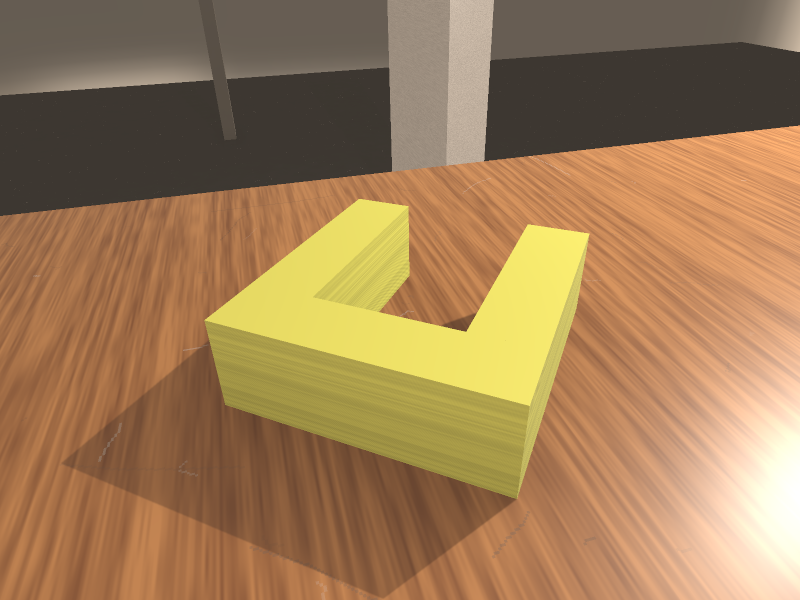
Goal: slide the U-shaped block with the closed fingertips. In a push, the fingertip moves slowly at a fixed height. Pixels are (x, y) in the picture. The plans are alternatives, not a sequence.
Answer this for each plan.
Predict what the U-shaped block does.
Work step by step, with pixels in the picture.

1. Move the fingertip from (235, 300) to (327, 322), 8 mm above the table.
Center of mass: (411, 325)
The line of the push goes through the center of mass.
That leaves almost no lever to turn it.
Answer: It slides along with almost no turn.

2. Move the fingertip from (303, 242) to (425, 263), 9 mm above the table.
Center of mass: (411, 325)
Looking along the push, its line passes 47 mm left of the center of mass.
Pushing on the left turns it clockwise.
Answer: It slides, and turns clockwise by about 25° (seen from above).

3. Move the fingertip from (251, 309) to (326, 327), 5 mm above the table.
Center of mass: (411, 325)
Looking along the push, its line passes 1 mm left of the center of mass.
That leaves almost no lever to turn it.
Answer: It slides along with almost no turn.

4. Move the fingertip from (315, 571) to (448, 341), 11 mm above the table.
Center of mass: (411, 325)
Looking along the push, its line passes 12 mm right of the center of mass.
Pushing on the right turns it counterclockwise.
Answer: It slides, and turns counterclockwise by about 25° (seen from above).

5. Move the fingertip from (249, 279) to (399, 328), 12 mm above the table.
Center of mass: (411, 325)
The line of the push goes through the center of mass.
That leaves almost no lever to turn it.
Answer: It slides along with almost no turn.

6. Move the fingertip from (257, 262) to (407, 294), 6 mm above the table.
Center of mass: (411, 325)
Looking along the push, its line passes 28 mm left of the center of mass.
Pushing on the left turns it clockwise.
Answer: It slides, and turns clockwise by about 25° (seen from above).
